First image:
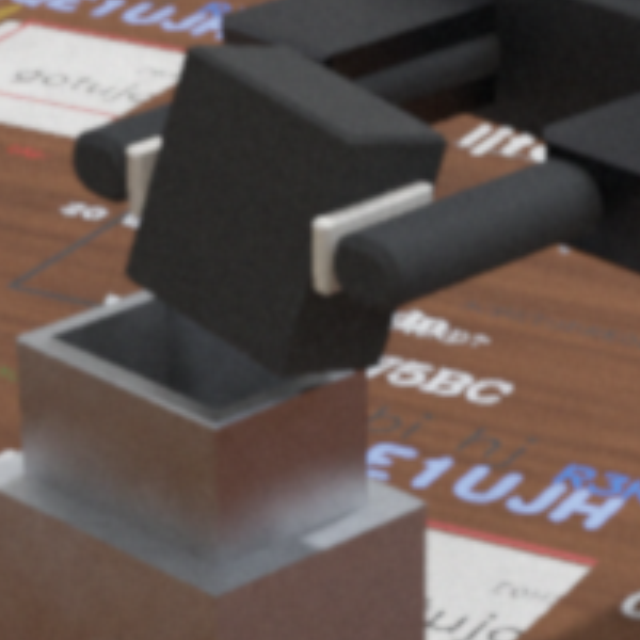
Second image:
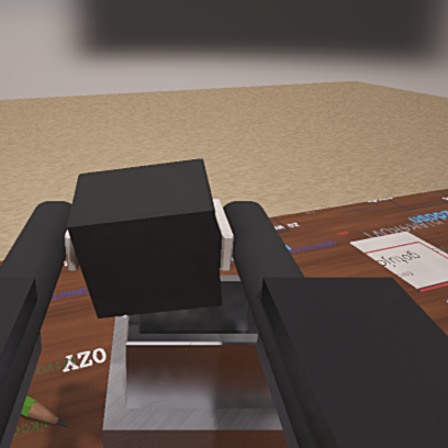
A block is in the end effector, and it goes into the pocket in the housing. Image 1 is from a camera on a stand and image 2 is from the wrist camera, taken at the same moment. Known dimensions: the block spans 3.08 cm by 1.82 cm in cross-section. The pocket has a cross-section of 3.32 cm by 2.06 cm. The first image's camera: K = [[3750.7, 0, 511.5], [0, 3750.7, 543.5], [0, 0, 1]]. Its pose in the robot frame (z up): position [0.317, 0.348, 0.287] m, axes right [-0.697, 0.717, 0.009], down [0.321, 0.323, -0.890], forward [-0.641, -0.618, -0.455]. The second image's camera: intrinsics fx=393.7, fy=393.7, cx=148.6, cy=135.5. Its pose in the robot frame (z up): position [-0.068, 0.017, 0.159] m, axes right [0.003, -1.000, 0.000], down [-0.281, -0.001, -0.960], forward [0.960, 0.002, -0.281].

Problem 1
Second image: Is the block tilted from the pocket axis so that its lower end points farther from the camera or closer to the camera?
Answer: farther
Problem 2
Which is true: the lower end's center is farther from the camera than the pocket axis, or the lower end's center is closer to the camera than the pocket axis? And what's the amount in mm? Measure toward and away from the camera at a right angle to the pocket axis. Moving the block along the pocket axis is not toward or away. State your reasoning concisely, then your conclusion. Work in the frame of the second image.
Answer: The second image: lower end at (158, 283), pocket at (200, 304)
The first image: lower end at (249, 325), pocket at (190, 350)
Let g be the gap along the axis, d the offset away from the second image's camera, and s the offset to the right in the second image
s ≈ -11.5 mm
In the second image it looks 4.2 mm out along the axis: 0.77 g + 0.63 d + 0.04 s = 4.2
In the first image it looks 2.9 mm out along the axis: 0.91 g - 0.24 d + 0.33 s = 2.9
Solving: g = 7.0 mm, d = -1.2 mm
So: 1.2 mm closer
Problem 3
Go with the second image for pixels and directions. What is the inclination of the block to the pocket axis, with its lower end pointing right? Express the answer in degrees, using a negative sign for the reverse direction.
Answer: +7
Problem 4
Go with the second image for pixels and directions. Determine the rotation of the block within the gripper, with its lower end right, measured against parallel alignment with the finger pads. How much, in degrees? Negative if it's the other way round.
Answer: +8
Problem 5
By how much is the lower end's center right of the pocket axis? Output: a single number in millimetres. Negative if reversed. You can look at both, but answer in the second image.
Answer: -11.5
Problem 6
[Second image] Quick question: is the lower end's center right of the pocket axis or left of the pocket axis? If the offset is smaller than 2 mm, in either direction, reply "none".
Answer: left
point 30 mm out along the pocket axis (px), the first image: (183, 136)
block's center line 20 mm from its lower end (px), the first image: (291, 182)
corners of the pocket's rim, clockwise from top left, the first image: (48, 336), (165, 293), (333, 364), (216, 411)
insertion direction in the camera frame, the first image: [-0.01, 0.89, 0.46]
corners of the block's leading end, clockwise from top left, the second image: (106, 264), (208, 253), (218, 305), (102, 317)
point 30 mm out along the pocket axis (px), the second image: (205, 204)
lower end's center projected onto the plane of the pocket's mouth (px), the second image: (158, 305)
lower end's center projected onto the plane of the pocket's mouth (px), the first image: (251, 375)
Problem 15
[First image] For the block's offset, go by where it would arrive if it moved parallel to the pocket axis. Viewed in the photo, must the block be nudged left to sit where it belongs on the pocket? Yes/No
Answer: Yes
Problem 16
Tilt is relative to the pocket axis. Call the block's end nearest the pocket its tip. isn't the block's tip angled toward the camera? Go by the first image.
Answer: yes
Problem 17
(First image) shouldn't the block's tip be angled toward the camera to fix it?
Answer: no
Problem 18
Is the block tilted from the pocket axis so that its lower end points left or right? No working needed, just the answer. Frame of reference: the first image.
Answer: left
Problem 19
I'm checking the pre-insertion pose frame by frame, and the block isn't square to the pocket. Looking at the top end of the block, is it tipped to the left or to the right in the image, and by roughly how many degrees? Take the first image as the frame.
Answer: To the right, about 17°
